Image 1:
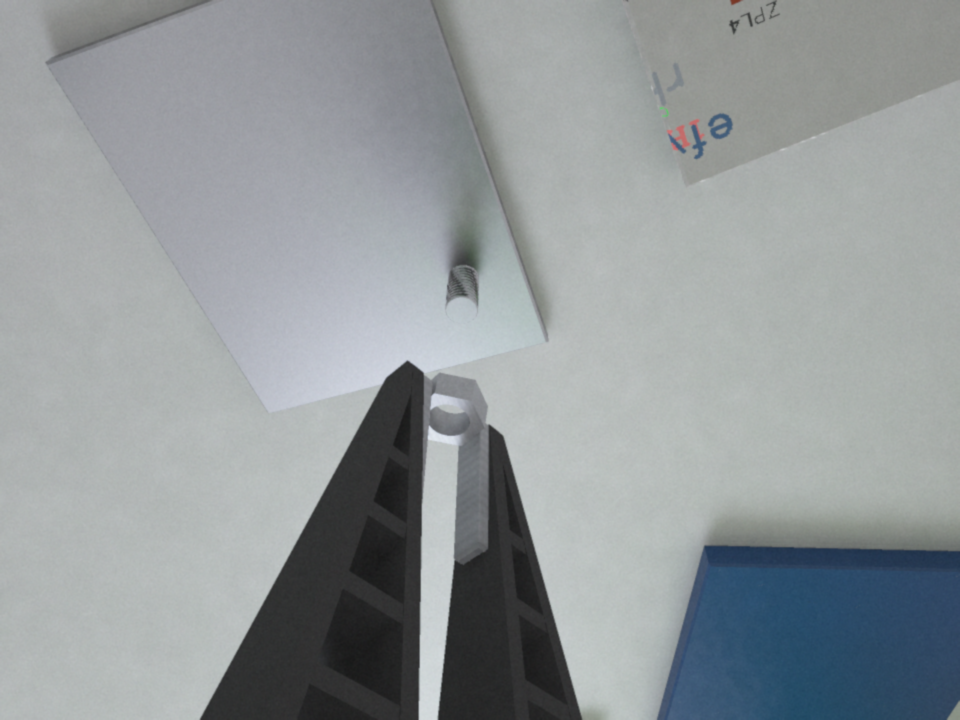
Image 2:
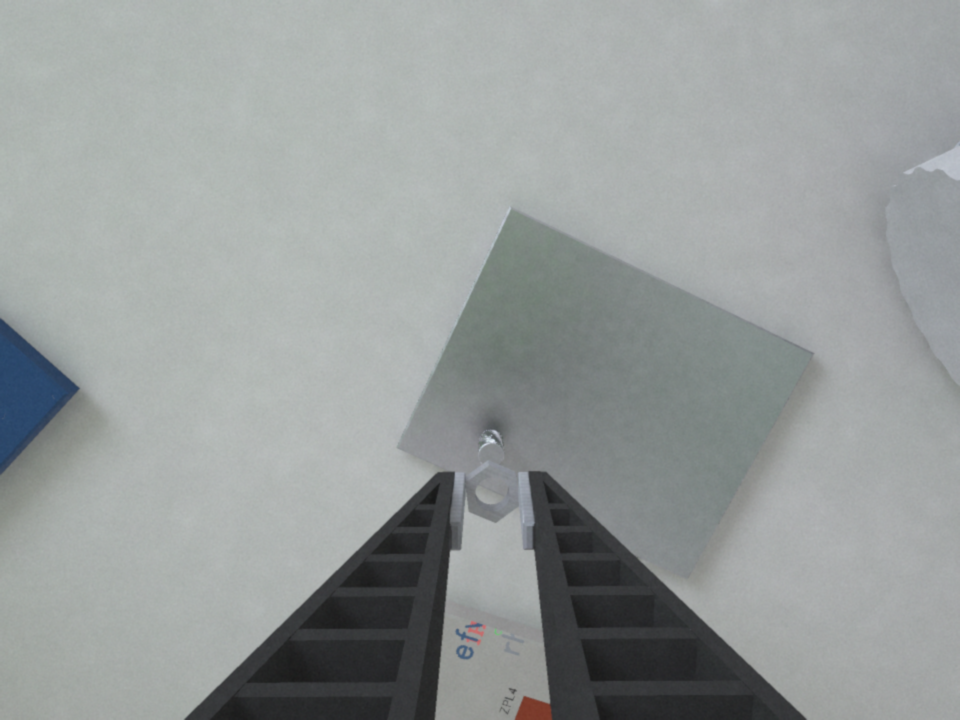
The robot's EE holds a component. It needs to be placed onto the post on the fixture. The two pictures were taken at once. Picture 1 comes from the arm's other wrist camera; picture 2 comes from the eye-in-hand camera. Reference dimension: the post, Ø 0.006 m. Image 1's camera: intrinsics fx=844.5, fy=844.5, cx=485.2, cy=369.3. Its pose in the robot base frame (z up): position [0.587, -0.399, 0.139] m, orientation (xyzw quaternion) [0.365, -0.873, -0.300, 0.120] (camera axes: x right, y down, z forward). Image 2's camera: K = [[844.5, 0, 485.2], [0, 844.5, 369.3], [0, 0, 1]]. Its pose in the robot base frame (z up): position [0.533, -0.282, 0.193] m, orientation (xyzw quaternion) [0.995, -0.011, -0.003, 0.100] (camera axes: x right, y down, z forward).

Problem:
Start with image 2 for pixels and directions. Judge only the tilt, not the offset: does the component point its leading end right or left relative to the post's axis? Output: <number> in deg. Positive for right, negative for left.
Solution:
-2
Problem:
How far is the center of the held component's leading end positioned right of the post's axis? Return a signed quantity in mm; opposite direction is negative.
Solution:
0.0
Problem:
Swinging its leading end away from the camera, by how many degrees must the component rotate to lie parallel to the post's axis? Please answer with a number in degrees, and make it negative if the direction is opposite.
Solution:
-6
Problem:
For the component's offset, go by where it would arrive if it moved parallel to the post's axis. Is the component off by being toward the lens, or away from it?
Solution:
Toward the lens, 0.8 mm.
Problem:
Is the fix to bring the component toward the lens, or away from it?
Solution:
Away from the lens, 0.8 mm.
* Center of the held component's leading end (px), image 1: [453, 397]
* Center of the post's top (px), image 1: [461, 310]
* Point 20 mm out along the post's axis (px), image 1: [457, 381]
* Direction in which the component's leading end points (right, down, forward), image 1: [0.11, -0.64, 0.76]
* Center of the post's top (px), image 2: [491, 455]
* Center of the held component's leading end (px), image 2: [491, 487]
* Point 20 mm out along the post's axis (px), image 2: [491, 485]
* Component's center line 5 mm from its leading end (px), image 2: [492, 494]
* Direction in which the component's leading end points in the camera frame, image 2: [-0.03, -0.10, 0.99]
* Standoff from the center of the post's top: 23.4 mm
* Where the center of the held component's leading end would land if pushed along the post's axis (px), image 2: [491, 452]
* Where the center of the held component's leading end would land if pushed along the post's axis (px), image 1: [458, 313]
